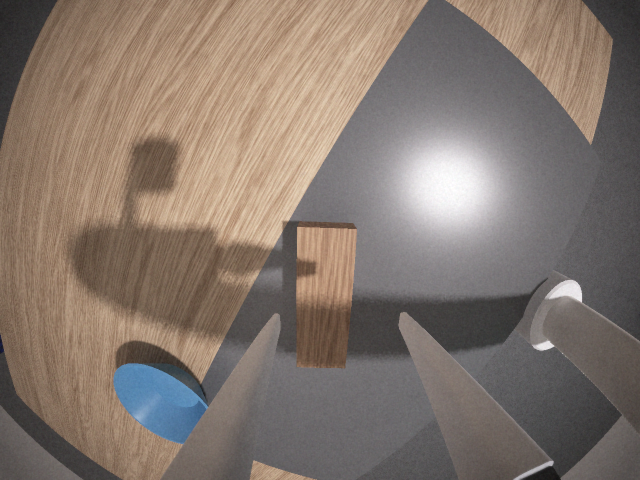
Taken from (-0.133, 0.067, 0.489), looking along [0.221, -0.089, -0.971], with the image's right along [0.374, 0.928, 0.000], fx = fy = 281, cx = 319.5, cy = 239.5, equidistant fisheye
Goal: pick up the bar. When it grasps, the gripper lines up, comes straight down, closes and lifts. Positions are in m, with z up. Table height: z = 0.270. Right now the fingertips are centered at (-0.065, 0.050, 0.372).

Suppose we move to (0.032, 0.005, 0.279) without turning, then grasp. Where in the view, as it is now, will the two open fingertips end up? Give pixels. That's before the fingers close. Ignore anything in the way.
(293, 368) and (354, 367)

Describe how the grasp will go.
The fingers miss it, and close on air.

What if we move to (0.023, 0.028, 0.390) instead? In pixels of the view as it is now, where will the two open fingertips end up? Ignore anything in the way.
(308, 457) and (402, 452)

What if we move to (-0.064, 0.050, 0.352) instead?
(285, 304) and (390, 303)
